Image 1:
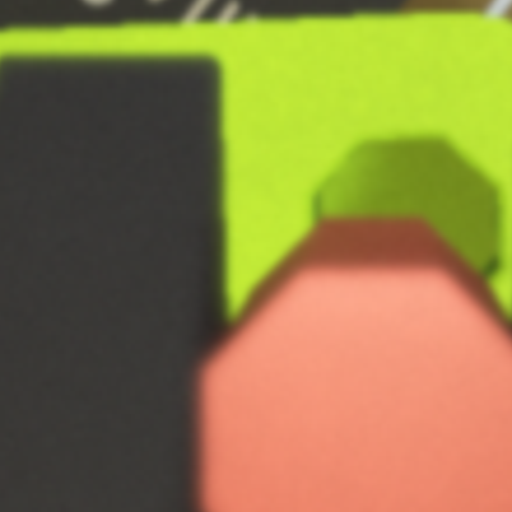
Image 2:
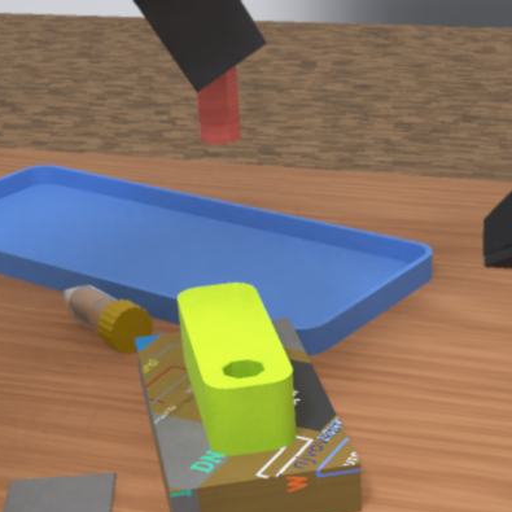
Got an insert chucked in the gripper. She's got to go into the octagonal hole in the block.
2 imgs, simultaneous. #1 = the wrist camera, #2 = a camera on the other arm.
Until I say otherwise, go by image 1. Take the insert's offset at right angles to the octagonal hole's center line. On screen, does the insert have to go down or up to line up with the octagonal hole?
Up

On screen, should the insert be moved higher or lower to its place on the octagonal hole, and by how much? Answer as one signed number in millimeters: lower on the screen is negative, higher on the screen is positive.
+1.0 mm
